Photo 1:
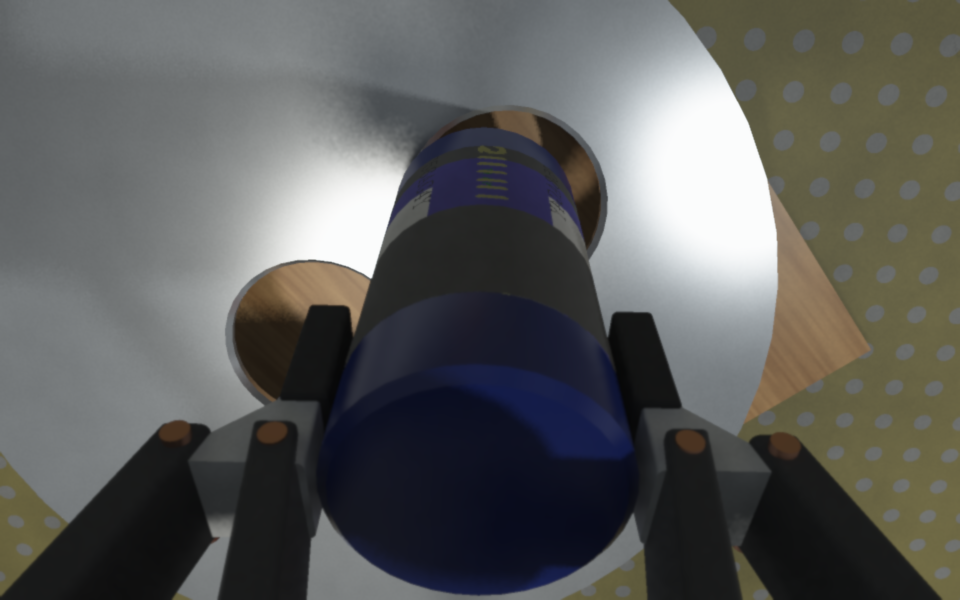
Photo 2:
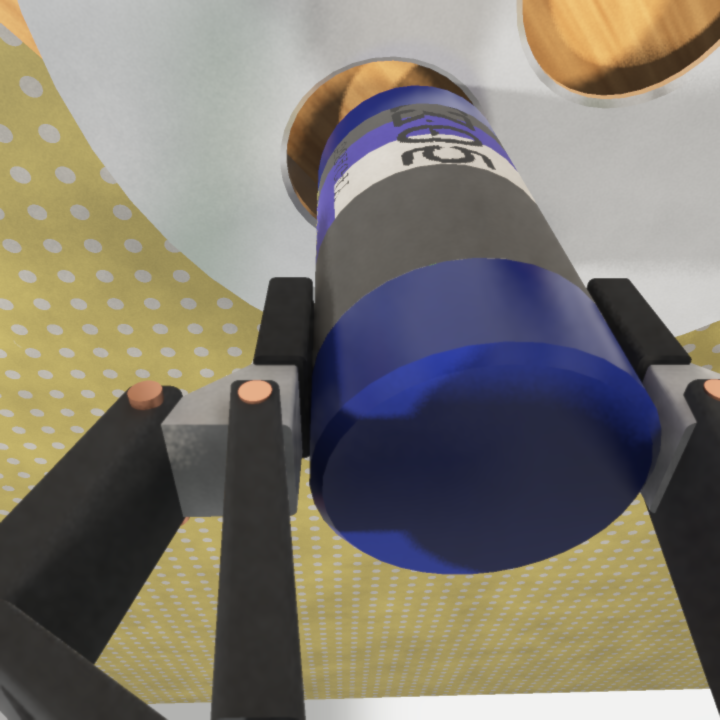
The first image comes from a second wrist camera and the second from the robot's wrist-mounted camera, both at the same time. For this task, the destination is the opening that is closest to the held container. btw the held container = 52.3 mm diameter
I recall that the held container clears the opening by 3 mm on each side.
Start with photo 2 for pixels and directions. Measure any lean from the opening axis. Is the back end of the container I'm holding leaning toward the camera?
Yes.
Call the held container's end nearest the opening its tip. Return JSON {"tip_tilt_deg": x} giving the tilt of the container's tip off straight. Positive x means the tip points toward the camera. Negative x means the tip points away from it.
{"tip_tilt_deg": -8}
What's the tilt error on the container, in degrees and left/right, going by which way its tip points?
2° left
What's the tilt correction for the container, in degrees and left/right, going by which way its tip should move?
2° right
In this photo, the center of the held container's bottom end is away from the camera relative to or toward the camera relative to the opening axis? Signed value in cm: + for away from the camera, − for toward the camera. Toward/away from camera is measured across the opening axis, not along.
+0.19
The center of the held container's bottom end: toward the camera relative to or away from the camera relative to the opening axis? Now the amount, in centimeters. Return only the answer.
0.19 cm away
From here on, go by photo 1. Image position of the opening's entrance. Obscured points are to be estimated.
(505, 209)
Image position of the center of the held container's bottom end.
(484, 212)
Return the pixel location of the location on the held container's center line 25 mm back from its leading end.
(483, 252)
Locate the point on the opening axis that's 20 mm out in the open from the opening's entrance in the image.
(507, 229)
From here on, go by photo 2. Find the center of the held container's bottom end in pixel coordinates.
(409, 179)
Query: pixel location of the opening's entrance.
(386, 165)
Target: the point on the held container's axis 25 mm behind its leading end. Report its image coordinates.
(419, 220)
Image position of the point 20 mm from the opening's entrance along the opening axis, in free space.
(390, 205)
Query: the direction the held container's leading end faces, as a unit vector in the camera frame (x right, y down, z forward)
[-0.04, -0.64, 0.76]
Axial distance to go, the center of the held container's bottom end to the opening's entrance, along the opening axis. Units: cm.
0.60 cm
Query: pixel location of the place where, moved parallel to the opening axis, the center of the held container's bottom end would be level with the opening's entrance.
(407, 168)
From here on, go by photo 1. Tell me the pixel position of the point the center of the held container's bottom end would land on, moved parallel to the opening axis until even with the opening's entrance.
(484, 206)
